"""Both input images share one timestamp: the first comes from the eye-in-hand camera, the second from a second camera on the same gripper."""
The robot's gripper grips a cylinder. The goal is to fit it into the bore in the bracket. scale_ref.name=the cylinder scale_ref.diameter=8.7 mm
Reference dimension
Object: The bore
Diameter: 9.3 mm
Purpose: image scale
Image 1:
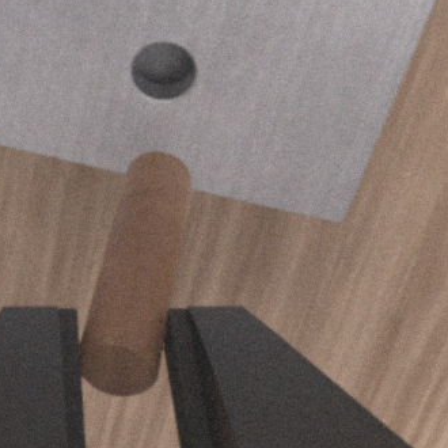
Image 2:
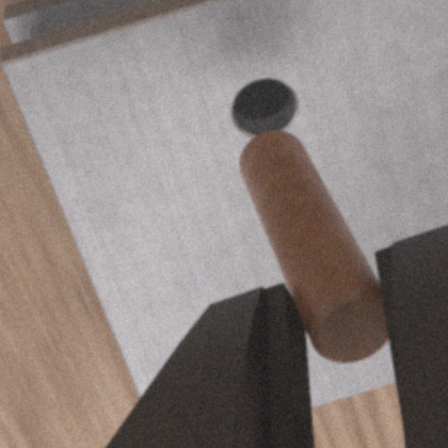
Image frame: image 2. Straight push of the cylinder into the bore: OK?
Not yet. Swing the cylinder's back end 3.9° left and 2.8° away from the camera, pivoting on its leading end. Shift the cylinder 1.3 mm right and 4.9 mm away from the camera. Then guide it straight in.
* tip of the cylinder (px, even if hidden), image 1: (159, 176)
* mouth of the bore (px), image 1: (163, 73)
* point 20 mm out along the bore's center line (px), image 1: (156, 141)
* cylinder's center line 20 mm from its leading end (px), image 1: (138, 271)
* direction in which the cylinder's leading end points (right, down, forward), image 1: [0.23, -0.54, 0.81]
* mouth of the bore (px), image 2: (265, 109)
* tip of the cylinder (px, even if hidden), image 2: (271, 158)
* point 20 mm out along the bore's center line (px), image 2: (291, 183)
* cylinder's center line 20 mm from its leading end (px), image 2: (311, 242)
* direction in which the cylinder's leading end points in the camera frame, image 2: [-0.19, -0.42, 0.89]
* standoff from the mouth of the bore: 20.5 mm
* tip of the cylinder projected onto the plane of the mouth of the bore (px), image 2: (246, 84)
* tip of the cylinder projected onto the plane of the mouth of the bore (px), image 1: (165, 103)

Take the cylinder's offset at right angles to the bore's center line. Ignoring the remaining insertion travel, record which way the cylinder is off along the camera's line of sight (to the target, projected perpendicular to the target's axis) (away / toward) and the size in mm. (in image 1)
Away, 5.0 mm

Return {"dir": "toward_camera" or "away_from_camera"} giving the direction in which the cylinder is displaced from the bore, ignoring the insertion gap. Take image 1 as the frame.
{"dir": "away_from_camera"}
